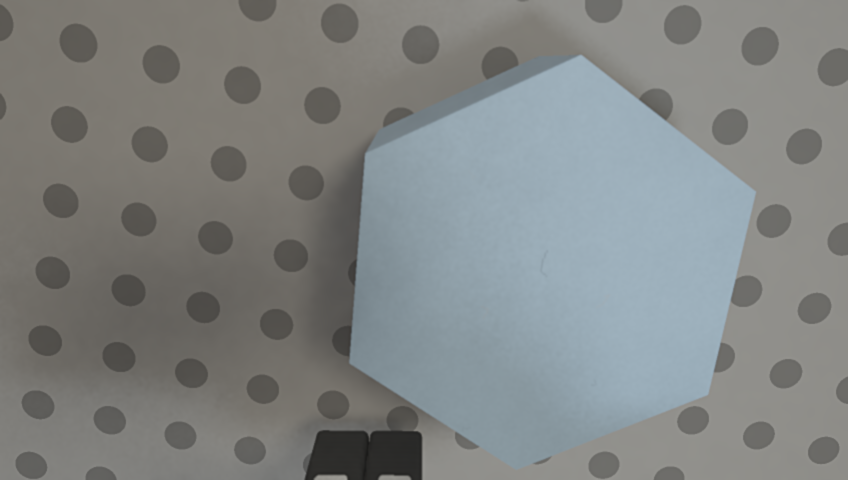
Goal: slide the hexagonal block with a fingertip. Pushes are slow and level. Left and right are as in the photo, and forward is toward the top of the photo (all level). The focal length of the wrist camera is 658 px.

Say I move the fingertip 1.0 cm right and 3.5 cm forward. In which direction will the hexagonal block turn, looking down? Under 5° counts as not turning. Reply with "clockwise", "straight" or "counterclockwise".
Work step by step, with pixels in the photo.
The push goes from (369, 449) to (417, 285).
In the photo, it goes mostly up.
The center of mass is at (528, 249). Projected to the push's height, it's at (525, 244).
The push's line passes left of the center of mass.
Pushing up, left of the center of mass, turns it clockwise.
Answer: clockwise
